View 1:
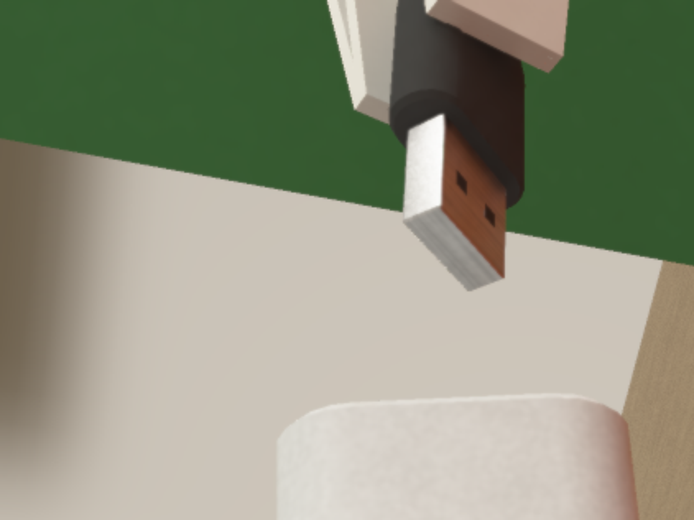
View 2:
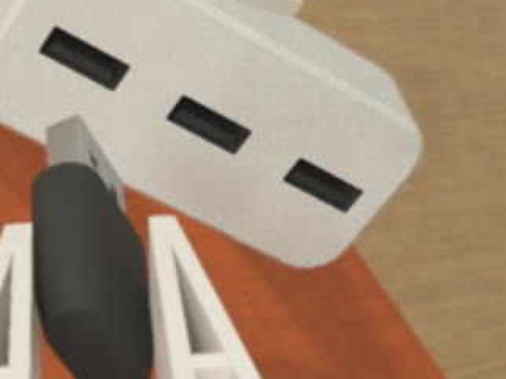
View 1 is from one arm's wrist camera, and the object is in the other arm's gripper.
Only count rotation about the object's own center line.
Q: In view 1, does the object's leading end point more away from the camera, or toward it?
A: toward
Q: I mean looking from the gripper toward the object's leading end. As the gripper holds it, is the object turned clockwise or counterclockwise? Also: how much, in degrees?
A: counterclockwise, 24.9°
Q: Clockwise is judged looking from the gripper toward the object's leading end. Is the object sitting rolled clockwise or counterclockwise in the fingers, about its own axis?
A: counterclockwise
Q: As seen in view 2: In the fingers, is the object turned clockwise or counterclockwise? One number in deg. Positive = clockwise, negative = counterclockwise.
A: -24.9
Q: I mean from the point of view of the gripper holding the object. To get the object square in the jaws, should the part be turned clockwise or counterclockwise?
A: clockwise
